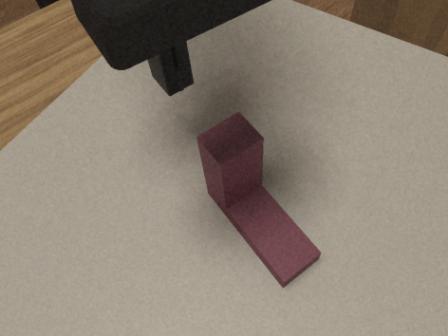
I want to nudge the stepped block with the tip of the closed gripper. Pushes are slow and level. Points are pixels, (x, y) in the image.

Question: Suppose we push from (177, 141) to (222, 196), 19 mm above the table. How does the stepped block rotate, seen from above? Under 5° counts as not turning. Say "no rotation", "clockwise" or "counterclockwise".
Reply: counterclockwise
